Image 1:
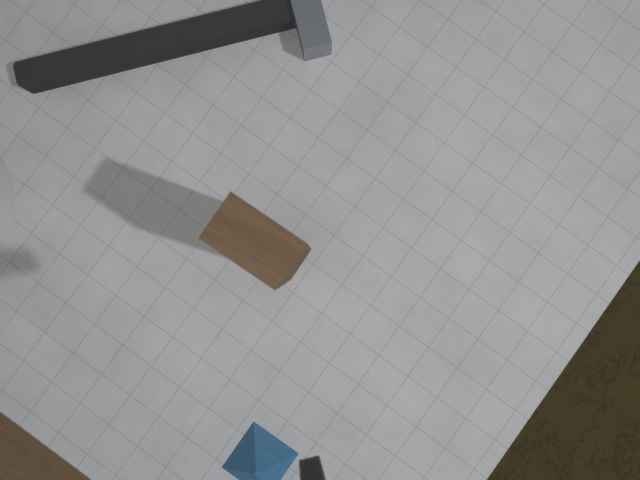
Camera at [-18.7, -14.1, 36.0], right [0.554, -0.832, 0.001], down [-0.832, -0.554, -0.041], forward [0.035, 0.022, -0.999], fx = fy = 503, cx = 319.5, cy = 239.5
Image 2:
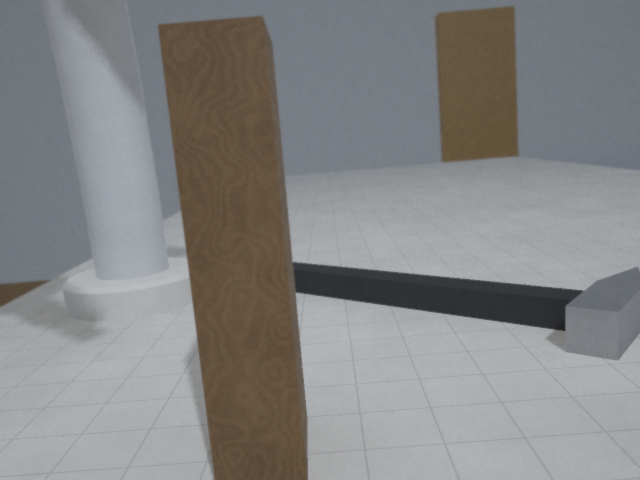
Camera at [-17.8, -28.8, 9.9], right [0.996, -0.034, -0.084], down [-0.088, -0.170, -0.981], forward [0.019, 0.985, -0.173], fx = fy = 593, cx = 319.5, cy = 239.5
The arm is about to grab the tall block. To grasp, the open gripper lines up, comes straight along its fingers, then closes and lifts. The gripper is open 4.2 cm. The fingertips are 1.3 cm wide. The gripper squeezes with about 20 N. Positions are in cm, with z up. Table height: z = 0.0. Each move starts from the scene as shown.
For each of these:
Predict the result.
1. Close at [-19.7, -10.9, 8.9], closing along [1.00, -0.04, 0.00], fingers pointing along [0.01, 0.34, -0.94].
It's held firmly, and lifts cleanly.
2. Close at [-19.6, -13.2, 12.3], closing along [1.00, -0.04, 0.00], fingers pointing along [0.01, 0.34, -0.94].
It's held firmly, and lifts cleanly.
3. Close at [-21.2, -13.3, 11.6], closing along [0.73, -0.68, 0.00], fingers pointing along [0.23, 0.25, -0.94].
A finger catches its edge, and pushes it aside.
